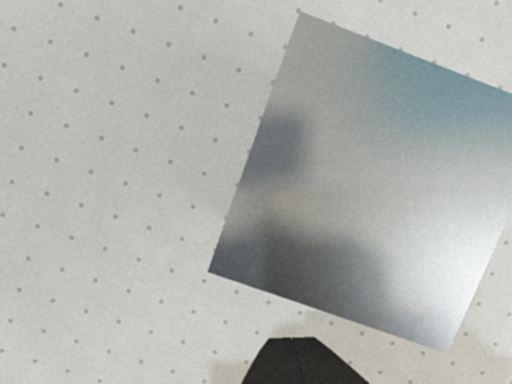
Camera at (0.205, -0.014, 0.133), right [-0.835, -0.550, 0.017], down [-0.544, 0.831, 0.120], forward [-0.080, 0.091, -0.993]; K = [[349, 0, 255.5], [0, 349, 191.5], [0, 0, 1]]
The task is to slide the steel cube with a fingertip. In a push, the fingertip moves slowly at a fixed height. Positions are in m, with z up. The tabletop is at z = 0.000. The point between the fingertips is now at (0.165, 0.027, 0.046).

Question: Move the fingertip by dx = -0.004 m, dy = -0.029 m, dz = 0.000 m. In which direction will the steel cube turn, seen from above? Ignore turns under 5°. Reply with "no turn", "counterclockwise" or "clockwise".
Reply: counterclockwise
